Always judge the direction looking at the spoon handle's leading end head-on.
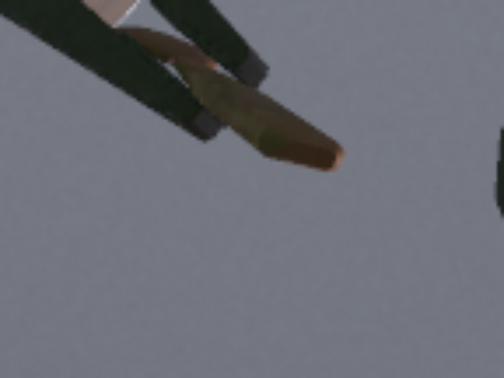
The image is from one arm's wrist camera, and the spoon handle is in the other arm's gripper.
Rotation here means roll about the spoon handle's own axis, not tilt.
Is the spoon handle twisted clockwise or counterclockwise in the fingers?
Counterclockwise

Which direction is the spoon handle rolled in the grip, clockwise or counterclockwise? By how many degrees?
Counterclockwise, 26.4°

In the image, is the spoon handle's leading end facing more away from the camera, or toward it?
Toward
